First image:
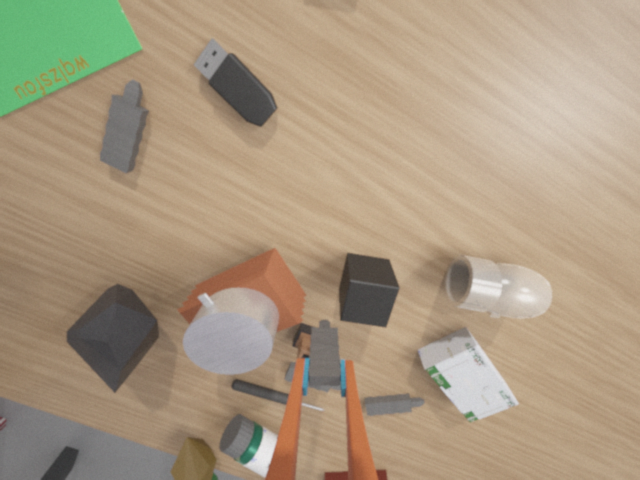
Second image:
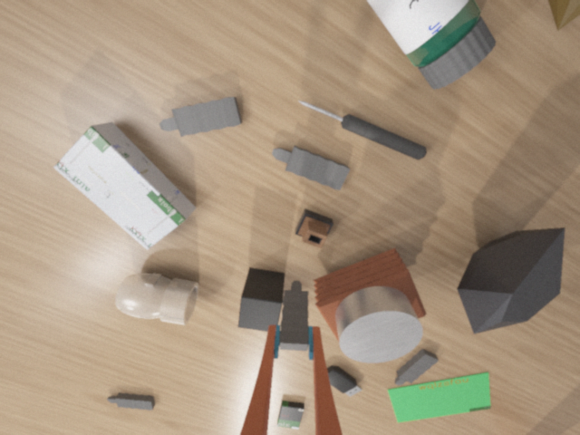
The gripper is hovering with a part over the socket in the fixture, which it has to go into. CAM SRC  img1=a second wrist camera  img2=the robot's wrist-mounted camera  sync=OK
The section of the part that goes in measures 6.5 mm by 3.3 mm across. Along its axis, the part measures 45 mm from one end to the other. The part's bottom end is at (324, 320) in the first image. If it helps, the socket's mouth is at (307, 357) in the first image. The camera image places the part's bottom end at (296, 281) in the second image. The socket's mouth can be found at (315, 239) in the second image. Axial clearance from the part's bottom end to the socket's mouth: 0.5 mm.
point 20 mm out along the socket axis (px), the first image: (305, 385)
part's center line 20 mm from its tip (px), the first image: (324, 343)
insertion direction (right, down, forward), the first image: [0.04, -0.43, 0.90]
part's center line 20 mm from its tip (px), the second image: (295, 306)
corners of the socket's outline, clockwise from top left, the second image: (310, 234), (321, 238), (319, 243), (308, 239)
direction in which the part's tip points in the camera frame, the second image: [0.06, -0.52, 0.85]
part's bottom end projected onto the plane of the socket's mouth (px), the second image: (296, 280)
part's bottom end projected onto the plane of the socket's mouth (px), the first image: (324, 320)

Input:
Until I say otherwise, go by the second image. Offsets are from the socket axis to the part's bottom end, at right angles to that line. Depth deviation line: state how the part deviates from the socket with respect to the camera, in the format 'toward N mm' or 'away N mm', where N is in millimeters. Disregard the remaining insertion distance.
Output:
away 30.0 mm

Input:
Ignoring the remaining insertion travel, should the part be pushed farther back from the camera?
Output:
No.

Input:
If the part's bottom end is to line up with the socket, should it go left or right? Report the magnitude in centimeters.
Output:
1.19 cm right

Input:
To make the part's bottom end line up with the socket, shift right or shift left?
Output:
right

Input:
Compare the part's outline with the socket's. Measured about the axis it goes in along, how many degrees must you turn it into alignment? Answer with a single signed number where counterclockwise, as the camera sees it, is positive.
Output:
-21 degrees

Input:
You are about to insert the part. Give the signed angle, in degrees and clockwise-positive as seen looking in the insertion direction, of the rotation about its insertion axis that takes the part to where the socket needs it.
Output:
+21°

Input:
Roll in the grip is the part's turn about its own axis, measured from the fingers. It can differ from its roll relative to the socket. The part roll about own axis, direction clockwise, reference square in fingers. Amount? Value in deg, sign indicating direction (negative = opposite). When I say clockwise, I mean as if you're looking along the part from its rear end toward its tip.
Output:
0

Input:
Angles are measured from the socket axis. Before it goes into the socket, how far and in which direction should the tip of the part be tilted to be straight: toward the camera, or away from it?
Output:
6° away from the camera

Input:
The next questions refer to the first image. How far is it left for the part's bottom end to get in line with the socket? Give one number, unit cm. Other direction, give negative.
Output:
0.87

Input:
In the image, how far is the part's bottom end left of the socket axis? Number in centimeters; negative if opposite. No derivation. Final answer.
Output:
-0.87
